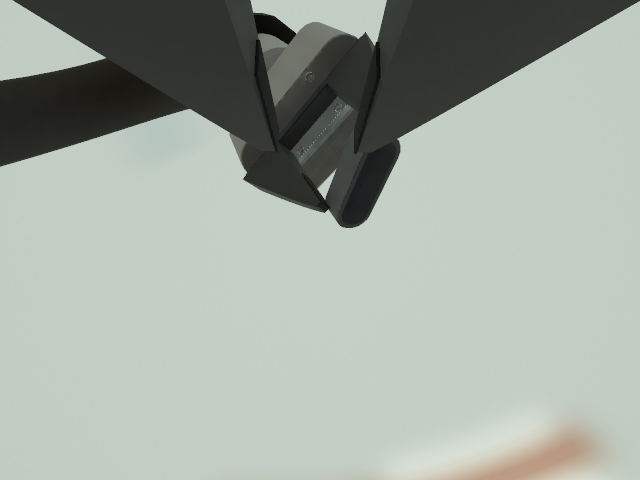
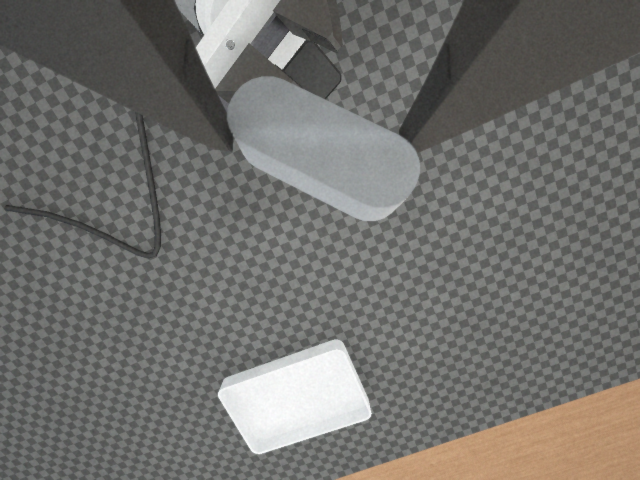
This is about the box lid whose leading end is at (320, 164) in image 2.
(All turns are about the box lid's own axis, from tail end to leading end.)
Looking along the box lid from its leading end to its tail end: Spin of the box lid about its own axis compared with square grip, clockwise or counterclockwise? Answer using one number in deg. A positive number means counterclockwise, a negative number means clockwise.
26.9
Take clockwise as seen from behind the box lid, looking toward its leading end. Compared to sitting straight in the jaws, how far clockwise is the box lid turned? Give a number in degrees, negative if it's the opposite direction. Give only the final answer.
26.9
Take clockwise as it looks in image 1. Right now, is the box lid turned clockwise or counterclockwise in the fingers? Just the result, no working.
counterclockwise
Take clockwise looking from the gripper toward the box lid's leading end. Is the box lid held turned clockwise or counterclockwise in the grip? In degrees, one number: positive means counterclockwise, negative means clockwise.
-26.9
